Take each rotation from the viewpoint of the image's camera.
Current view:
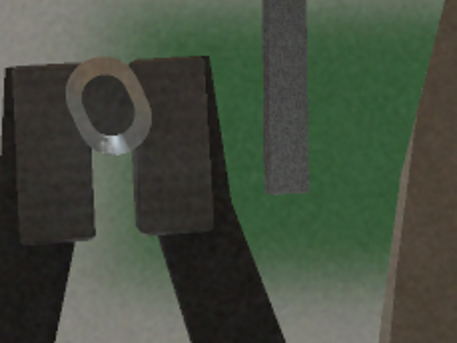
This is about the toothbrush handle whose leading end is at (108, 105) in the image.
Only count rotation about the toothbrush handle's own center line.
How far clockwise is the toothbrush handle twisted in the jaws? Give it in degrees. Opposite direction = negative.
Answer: -22
